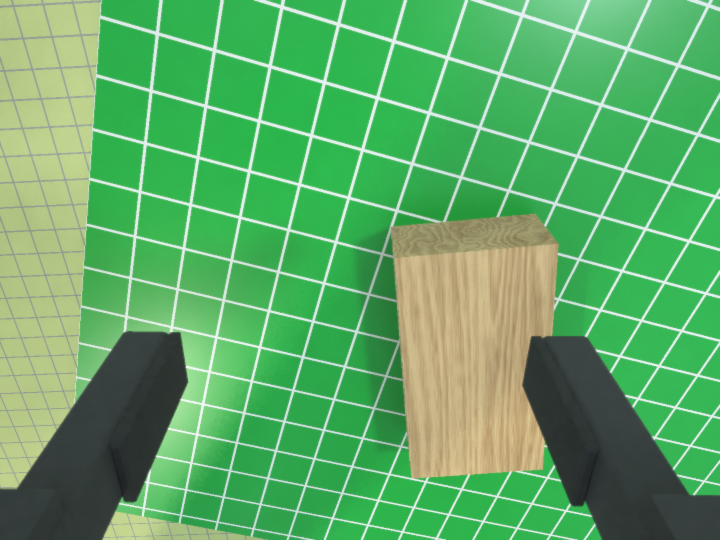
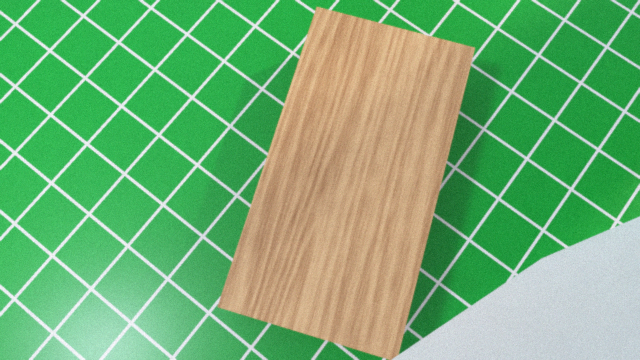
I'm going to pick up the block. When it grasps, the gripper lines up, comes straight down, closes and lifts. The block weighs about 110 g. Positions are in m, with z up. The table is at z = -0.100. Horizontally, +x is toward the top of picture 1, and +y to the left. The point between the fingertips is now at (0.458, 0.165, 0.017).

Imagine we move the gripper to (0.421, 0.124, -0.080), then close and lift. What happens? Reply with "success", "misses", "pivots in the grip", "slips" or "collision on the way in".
success

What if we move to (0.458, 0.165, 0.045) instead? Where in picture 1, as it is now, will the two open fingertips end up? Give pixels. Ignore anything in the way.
(132, 469) and (575, 473)

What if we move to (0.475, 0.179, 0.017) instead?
(97, 277) and (464, 281)

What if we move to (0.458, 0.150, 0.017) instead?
(265, 356) and (605, 360)

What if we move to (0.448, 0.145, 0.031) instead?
(282, 449) and (651, 453)

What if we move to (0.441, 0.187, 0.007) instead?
(111, 395) and (408, 398)

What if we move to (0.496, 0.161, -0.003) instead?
(210, 137) and (549, 142)

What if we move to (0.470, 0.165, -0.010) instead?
(209, 244) and (502, 248)
